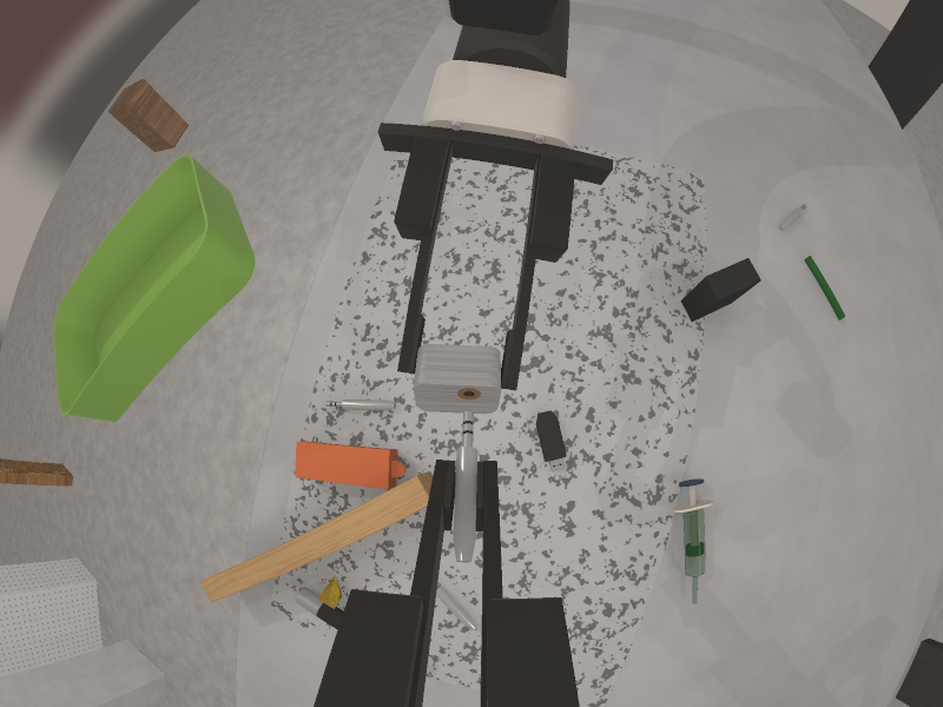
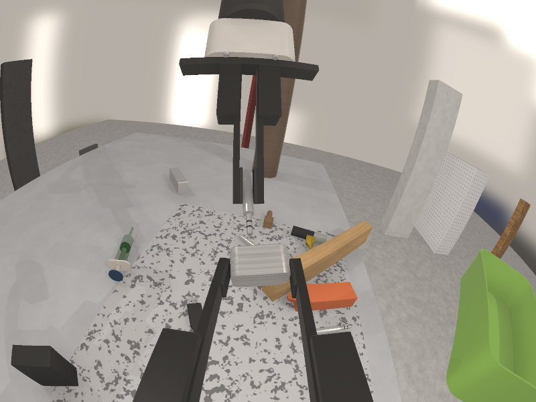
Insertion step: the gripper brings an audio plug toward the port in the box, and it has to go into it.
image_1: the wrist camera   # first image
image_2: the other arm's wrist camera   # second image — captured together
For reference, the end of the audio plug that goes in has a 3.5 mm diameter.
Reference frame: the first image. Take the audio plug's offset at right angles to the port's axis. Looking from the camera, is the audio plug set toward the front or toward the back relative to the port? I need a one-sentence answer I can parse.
It is set toward the front.
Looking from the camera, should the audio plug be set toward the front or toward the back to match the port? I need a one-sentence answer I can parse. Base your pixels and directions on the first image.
It should be set toward the back.
